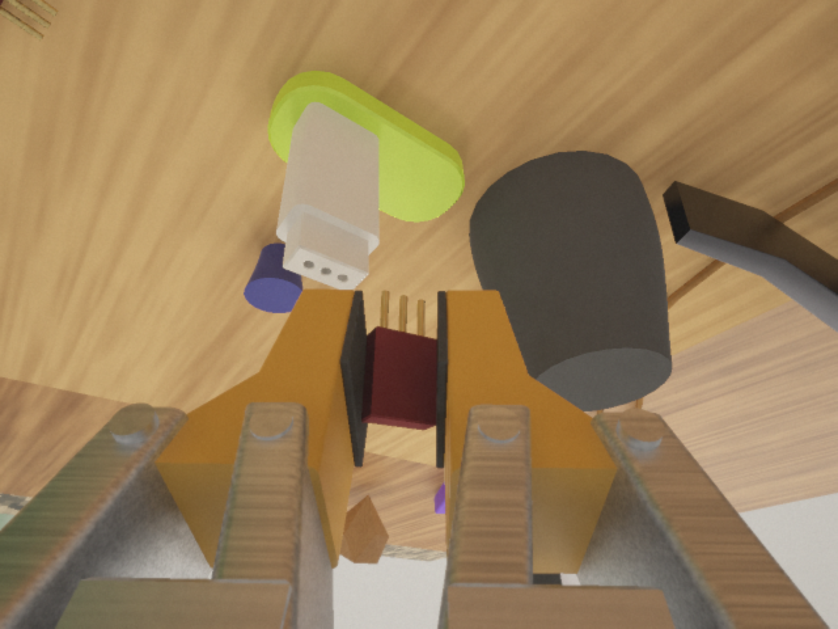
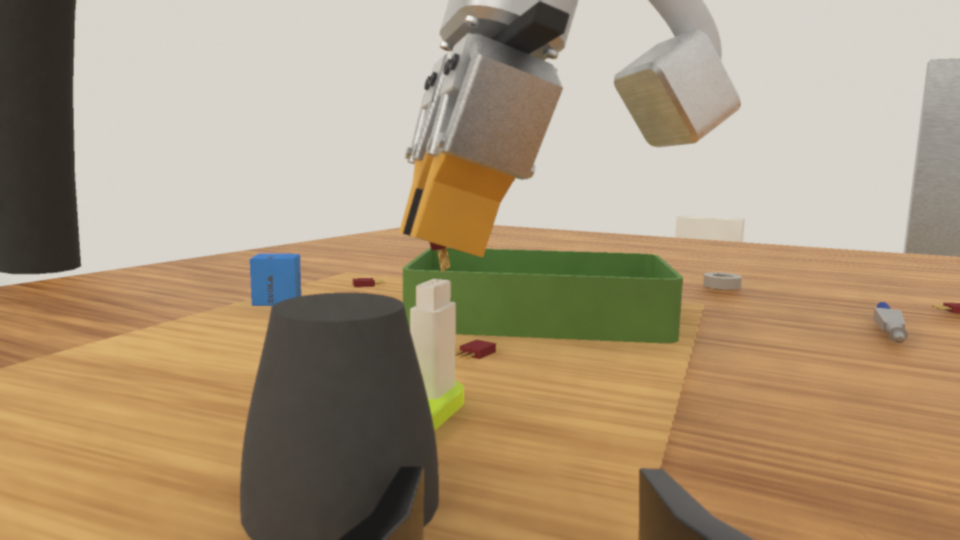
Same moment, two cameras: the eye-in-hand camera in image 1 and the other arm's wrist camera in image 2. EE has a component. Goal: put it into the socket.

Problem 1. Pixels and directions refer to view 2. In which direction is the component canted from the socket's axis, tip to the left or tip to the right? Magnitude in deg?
10° right
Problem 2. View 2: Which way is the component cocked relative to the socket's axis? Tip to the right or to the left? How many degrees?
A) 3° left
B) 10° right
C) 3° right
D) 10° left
B
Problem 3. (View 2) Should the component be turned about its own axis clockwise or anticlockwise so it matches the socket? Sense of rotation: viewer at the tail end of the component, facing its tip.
clockwise
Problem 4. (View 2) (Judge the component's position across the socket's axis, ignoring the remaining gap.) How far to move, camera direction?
13.7 mm away from the camera.
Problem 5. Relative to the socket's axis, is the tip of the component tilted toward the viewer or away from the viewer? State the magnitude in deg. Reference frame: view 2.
2° toward
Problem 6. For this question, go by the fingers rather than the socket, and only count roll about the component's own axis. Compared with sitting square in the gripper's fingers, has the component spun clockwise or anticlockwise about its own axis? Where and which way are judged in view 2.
clockwise
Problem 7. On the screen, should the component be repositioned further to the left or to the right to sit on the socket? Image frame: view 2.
It should be repositioned further to the left.
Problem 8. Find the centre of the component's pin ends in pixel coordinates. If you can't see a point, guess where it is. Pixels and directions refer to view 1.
(403, 296)
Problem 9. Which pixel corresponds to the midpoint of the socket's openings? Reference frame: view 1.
(325, 271)
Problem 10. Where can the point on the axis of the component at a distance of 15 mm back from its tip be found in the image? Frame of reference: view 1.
(400, 378)
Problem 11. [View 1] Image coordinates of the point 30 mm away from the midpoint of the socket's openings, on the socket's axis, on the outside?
(313, 425)
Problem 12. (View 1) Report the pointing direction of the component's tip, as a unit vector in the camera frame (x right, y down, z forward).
[0.01, -0.90, 0.44]
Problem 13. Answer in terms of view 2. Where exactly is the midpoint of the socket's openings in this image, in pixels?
(433, 282)
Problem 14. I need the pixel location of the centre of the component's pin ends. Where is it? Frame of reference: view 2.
(445, 269)
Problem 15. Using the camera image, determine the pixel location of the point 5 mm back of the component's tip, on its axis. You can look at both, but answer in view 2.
(443, 254)
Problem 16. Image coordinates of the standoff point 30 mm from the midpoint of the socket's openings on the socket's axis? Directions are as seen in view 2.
(434, 199)
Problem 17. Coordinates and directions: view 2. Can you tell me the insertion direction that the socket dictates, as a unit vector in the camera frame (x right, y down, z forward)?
[-0.02, 0.99, 0.17]
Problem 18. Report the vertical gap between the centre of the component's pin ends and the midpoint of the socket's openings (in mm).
7.3
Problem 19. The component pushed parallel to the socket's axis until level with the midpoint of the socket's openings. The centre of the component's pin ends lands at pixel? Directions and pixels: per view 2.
(445, 290)
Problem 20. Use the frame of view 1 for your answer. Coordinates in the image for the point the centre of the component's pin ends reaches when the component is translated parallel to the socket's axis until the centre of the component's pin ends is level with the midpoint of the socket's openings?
(402, 265)
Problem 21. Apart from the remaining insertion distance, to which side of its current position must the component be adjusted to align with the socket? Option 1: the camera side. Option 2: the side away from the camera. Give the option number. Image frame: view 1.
2
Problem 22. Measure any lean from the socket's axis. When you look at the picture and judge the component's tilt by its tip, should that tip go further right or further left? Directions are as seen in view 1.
The tip should go further left.
